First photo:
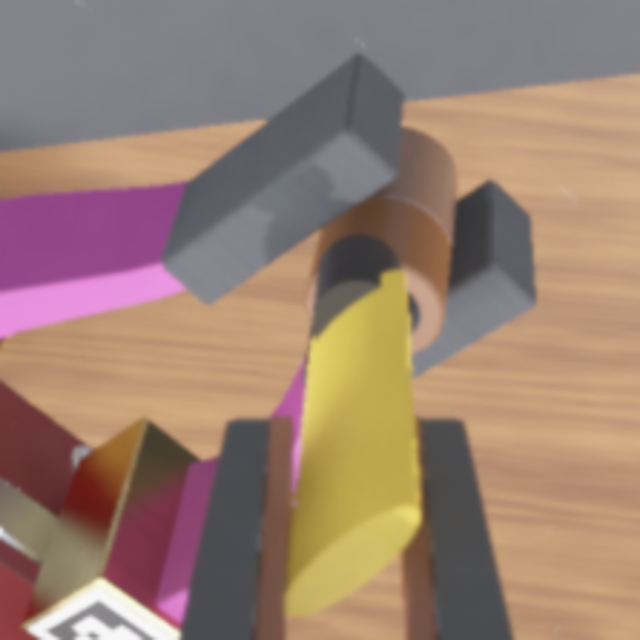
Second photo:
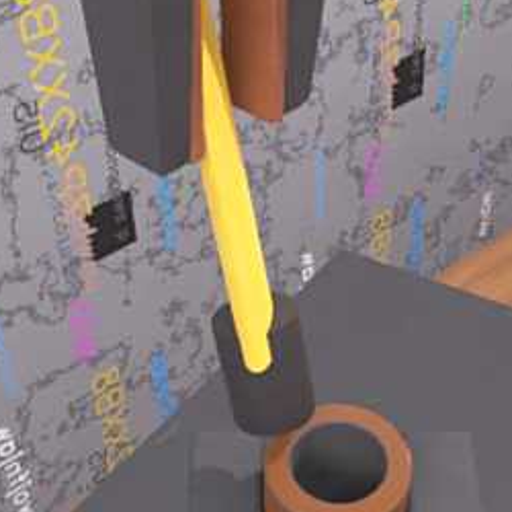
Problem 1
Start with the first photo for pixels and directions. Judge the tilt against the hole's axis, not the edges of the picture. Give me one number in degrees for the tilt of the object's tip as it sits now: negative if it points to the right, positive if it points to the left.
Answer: +4°
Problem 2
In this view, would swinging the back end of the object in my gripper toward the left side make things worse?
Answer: No
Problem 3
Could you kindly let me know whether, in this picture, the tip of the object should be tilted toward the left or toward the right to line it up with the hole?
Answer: The tip should be tilted toward the right.
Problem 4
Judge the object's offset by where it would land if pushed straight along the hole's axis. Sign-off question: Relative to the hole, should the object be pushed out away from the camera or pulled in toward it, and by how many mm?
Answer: Out away from the camera, 7.7 mm
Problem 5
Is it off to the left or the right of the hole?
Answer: left
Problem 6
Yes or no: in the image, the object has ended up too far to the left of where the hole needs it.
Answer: Yes
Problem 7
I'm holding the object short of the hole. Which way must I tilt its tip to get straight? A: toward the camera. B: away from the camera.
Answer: A
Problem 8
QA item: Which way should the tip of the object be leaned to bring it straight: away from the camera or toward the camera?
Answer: The tip should be leaned 21° toward the camera.
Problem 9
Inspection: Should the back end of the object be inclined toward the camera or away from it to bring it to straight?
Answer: The back end should be inclined 21° away from the camera.
